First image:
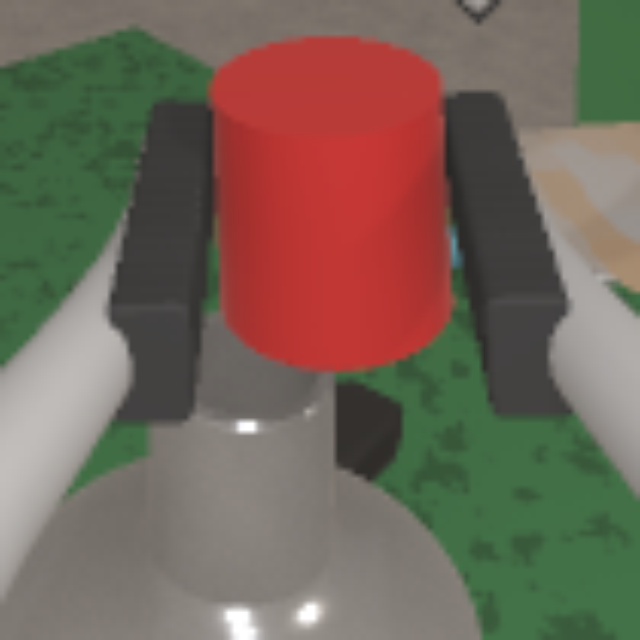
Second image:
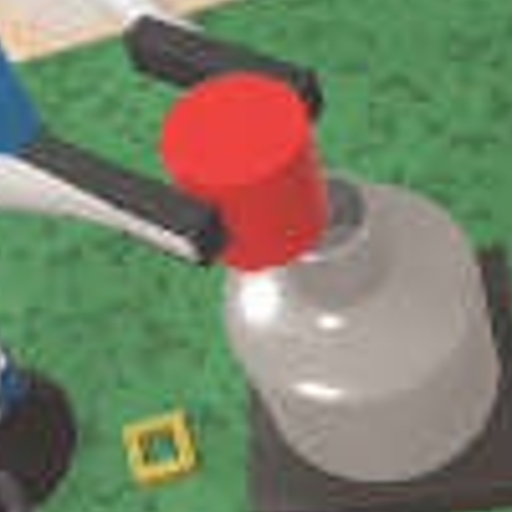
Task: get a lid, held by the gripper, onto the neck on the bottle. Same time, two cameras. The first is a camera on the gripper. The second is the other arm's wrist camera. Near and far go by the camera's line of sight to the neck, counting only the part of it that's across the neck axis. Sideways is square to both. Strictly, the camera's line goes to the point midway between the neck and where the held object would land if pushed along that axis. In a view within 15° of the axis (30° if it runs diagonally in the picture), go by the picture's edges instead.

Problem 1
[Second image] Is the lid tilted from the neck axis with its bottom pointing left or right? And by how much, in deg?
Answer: left, 2.9 degrees
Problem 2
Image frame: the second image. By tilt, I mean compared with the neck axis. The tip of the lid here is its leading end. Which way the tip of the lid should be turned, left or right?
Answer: It should be turned to the right.
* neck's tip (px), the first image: x=243, y=363
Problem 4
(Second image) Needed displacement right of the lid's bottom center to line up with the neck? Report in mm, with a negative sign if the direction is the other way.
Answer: +11.6
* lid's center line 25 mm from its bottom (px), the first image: x=325, y=85
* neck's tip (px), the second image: x=321, y=212
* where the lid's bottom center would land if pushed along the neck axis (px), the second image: x=273, y=245
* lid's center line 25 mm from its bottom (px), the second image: x=232, y=128
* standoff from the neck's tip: 11.4 mm
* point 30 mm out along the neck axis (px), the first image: x=249, y=115
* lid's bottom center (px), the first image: x=335, y=298
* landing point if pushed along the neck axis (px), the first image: x=333, y=396
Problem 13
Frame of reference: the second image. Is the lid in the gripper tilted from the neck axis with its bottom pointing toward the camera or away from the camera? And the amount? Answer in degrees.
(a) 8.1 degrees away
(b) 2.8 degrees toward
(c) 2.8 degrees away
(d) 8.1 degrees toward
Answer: b
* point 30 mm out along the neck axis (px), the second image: x=289, y=121
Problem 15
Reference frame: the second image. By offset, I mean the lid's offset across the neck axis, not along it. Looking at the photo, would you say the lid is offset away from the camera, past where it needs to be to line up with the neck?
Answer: No
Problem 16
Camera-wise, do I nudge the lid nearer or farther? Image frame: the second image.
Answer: farther
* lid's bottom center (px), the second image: x=260, y=214
